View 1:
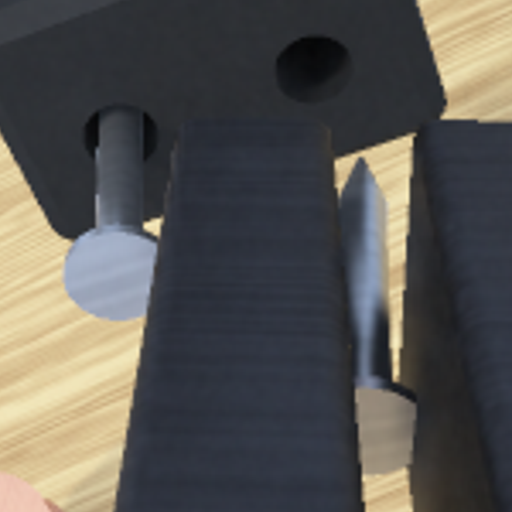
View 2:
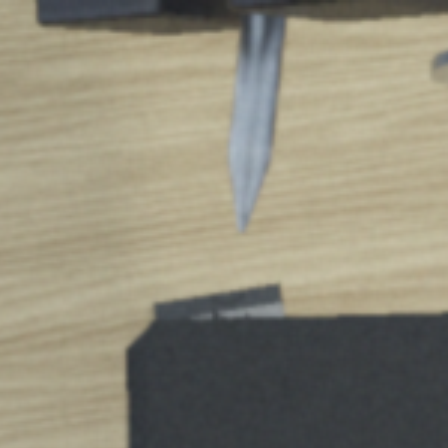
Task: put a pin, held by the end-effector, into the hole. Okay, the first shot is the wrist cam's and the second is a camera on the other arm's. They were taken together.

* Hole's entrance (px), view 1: (313, 70)
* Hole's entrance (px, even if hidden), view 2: (260, 331)

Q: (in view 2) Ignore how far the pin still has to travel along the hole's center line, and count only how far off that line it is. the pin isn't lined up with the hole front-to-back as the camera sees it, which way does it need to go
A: forward, toward the camera

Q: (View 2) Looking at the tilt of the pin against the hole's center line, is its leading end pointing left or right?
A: Left

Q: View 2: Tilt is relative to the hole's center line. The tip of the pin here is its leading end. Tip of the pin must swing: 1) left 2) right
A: 2
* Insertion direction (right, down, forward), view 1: [0.02, -0.59, 0.81]
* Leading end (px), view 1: (360, 159)
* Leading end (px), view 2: (241, 232)
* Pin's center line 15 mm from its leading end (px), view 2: (262, 32)
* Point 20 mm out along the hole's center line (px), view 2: (259, 55)
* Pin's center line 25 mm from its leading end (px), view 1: (364, 391)
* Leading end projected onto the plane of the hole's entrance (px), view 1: (349, 104)
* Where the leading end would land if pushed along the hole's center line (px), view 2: (242, 336)

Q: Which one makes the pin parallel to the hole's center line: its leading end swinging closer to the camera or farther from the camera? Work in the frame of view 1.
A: Farther

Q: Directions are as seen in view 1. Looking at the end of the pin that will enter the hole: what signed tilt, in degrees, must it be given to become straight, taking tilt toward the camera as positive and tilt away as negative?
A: -3°
